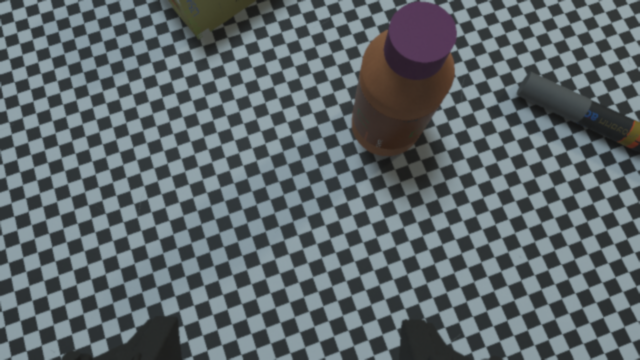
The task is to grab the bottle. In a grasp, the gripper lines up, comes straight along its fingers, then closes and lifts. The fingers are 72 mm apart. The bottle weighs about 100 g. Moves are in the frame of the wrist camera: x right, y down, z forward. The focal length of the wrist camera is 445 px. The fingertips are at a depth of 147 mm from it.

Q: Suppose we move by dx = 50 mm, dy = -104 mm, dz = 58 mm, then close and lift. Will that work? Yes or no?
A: Yes

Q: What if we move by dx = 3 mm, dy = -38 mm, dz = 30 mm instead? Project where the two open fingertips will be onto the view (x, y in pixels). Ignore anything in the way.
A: [213, 224] and [394, 226]

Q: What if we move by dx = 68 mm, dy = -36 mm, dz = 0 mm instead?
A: [387, 240] and [605, 242]
